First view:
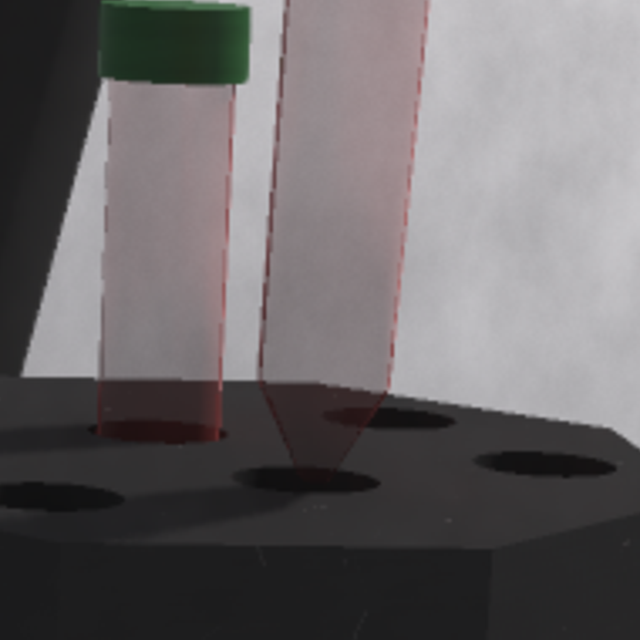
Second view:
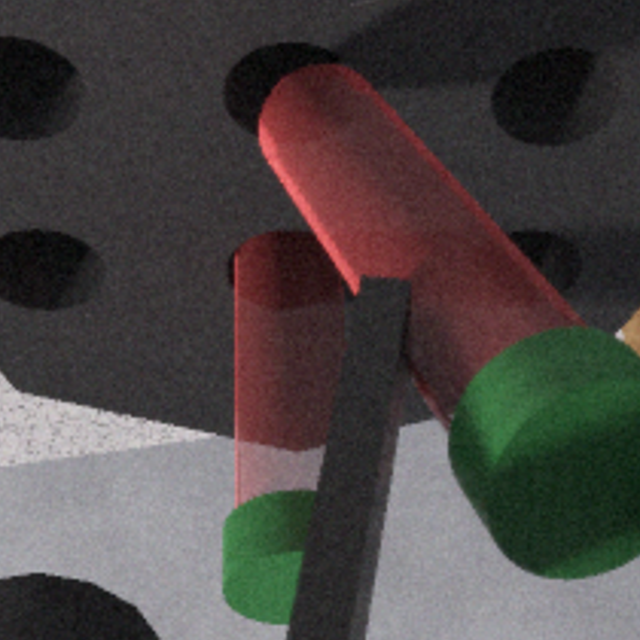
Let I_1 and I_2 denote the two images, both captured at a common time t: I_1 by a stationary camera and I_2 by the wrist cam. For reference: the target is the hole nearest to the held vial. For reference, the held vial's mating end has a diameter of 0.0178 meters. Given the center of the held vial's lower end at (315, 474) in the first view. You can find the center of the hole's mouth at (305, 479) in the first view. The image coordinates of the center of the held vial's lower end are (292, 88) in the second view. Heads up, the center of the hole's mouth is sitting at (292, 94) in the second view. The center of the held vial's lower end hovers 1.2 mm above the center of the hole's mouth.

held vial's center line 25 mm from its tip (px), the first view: (328, 321)
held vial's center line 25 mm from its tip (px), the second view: (339, 149)
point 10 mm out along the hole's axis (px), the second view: (293, 142)
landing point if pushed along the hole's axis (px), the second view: (292, 82)
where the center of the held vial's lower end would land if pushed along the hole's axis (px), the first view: (314, 483)
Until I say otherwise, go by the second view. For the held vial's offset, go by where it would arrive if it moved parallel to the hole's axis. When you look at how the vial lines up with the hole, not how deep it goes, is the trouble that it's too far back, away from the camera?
No
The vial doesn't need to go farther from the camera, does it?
Yes, it does.
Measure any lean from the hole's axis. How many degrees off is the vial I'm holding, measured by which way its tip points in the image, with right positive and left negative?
-13.8°
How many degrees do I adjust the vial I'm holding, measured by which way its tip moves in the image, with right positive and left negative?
13.8°
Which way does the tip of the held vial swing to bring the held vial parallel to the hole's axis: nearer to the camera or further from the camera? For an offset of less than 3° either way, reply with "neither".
nearer
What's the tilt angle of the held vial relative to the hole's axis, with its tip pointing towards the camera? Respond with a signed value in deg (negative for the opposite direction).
-23.3
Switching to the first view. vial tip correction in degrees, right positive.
1.6
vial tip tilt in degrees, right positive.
-1.6
